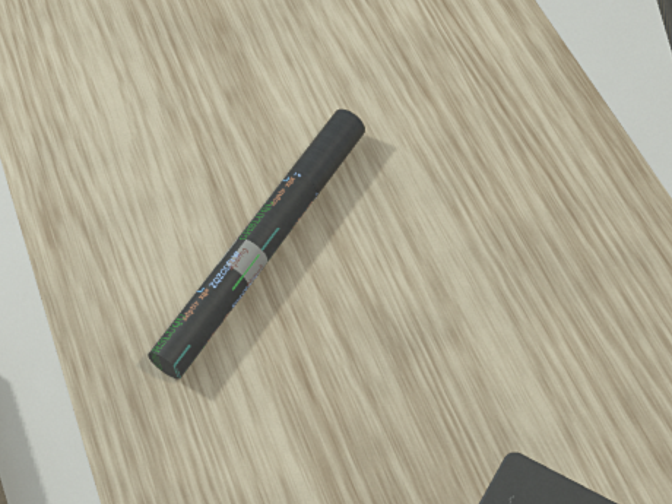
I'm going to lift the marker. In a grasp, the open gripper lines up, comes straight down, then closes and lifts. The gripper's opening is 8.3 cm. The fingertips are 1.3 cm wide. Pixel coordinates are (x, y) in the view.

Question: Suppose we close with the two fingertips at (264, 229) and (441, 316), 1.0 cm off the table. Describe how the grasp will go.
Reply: A finger hits the marker on the way in.
